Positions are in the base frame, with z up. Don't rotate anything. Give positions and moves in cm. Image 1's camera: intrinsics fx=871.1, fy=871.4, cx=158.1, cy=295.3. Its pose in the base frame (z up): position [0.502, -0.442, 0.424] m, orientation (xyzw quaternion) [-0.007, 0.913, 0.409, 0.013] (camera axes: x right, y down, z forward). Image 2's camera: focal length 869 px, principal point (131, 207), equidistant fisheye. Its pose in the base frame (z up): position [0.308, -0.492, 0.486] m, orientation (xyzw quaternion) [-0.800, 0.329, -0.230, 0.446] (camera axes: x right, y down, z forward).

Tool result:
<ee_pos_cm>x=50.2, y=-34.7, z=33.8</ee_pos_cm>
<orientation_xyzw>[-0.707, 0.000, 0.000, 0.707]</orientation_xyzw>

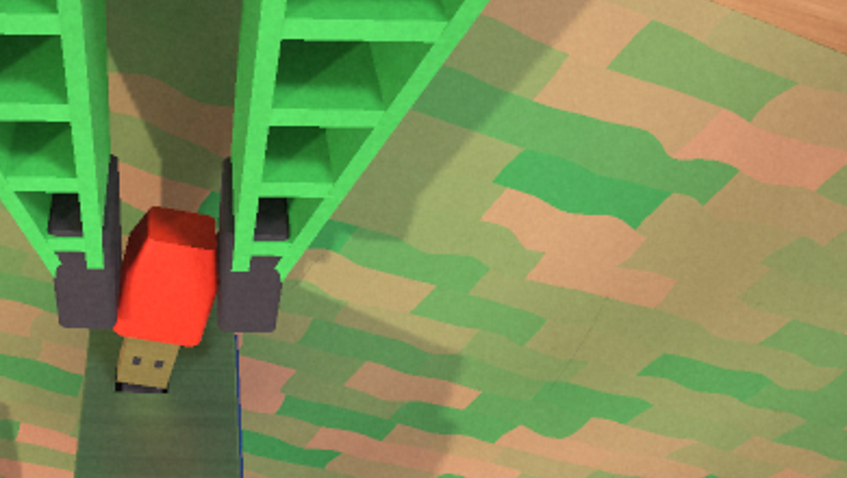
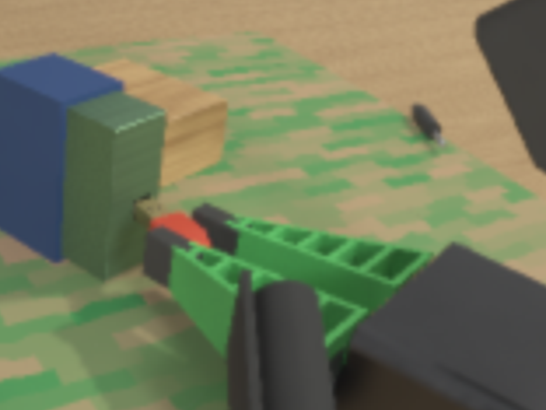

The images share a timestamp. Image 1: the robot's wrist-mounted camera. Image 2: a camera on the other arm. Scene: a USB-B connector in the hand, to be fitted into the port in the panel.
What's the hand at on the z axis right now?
33.8 cm

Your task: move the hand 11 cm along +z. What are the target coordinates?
x=50.2, y=-34.7, z=44.8

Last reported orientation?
[-0.707, 0.000, 0.000, 0.707]
